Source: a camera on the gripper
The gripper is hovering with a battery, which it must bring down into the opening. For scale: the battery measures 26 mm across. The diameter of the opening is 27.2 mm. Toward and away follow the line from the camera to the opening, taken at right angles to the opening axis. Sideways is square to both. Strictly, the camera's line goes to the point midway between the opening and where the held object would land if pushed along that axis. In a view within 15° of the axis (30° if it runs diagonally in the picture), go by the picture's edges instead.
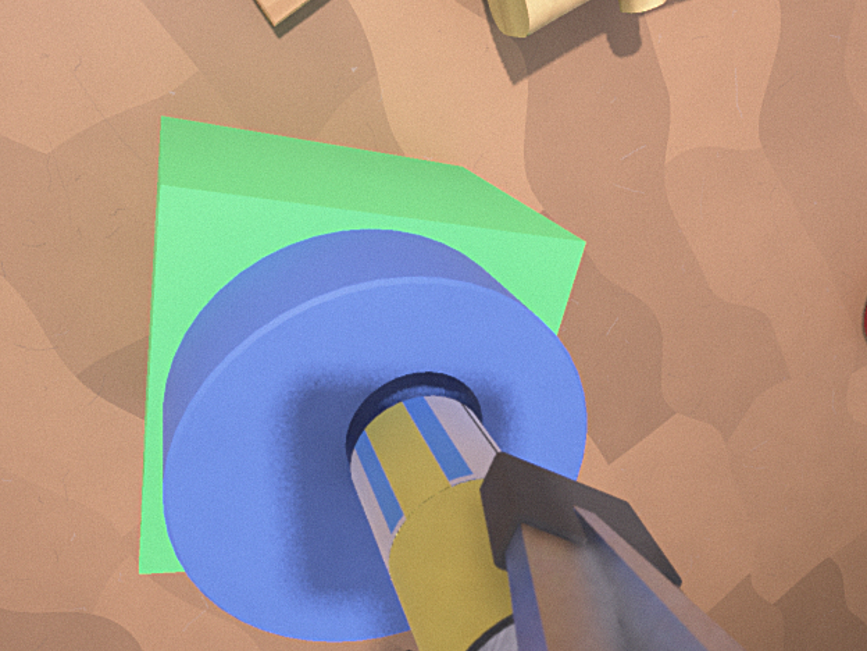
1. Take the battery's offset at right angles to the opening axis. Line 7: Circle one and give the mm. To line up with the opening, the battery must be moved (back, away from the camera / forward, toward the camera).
Forward, toward the camera, 1.8 mm
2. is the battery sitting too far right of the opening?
no
